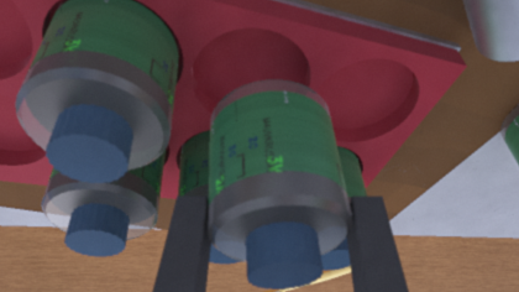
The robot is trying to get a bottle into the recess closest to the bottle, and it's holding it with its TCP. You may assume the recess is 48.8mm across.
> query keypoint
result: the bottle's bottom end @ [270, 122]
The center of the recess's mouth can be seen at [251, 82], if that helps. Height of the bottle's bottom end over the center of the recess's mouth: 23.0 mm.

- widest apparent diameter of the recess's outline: 120 px
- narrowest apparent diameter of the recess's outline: 96 px
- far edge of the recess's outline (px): [256, 124]
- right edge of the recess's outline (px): [310, 77]
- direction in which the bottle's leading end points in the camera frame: [-0.08, -0.83, 0.56]
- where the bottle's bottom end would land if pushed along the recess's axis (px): [266, 82]

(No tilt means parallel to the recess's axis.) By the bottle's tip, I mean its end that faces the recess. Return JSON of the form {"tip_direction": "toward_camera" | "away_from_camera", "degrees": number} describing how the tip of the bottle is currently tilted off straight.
{"tip_direction": "toward_camera", "degrees": 3}

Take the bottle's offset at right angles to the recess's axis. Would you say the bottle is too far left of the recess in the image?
No
